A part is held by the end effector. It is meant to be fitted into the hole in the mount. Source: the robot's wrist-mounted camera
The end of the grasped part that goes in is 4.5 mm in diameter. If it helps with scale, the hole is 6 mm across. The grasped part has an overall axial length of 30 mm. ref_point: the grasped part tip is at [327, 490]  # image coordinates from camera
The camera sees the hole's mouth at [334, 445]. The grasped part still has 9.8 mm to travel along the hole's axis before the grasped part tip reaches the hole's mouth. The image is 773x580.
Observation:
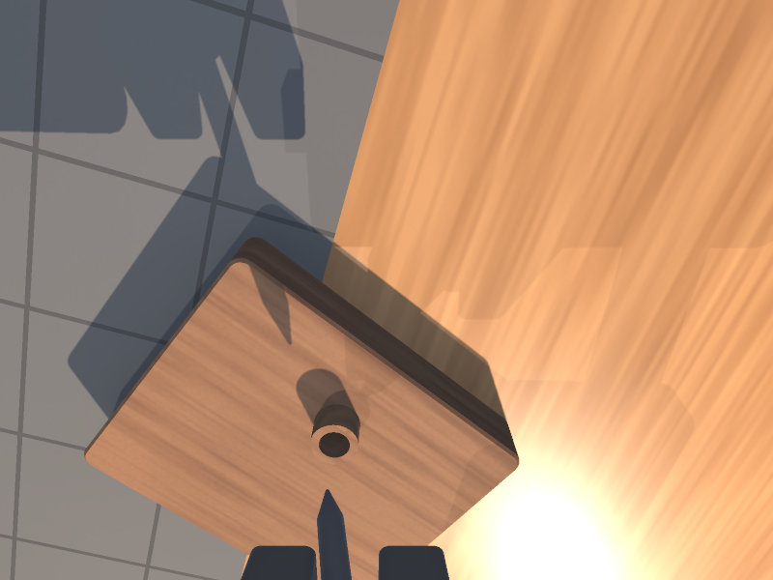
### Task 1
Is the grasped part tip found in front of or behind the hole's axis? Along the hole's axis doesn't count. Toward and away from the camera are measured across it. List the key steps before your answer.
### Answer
Tip at [327, 490], hole at [334, 445]
Gap along the axis ≈ 9.8 mm
Pushed straight in, it lands at [332, 454]
Its miss has a component of 9.3 px away from the viewer
Scale that way ≈ 4.2 px/mm
Offset = 9.3 / 4.2 = 2.2 mm
So: behind
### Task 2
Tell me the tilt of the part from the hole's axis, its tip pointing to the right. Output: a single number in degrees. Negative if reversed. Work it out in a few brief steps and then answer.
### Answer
Tip at [327, 490]
10 mm back along its center line: [331, 534]
If it were straight, that would be at [321, 535]
The difference has a component of 10.5 px to the right
At about 6.23 px/mm, that's 10.5 / 6.23 = 1.7 mm
Its rear end leans asin(1.7 / 10) = 10° that way, so its tip points to the left
So: -10
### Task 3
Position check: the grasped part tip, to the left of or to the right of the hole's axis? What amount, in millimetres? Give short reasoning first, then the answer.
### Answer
Tip at [327, 490], hole at [334, 445]
Gap along the axis ≈ 9.8 mm
Pushed straight in, it lands at [332, 454]
Its miss has a component of 0.6 px to the left
Scale that way ≈ 5.2 px/mm
Offset = 0.6 / 5.2 = 0.1 mm
So: left, 0.1 mm
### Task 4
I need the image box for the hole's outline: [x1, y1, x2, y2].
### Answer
[318, 432, 349, 457]
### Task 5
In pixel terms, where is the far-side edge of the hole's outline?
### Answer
[332, 457]
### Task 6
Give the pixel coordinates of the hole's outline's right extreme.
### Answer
[349, 446]
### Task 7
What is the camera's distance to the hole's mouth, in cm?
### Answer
11.1 cm
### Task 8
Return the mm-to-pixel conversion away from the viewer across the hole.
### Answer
4.2
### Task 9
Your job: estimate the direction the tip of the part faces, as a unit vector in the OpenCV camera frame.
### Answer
[-0.17, -0.38, 0.91]
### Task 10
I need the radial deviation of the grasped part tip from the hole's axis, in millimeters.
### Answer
2.2 mm
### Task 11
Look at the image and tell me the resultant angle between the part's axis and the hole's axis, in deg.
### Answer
10 deg
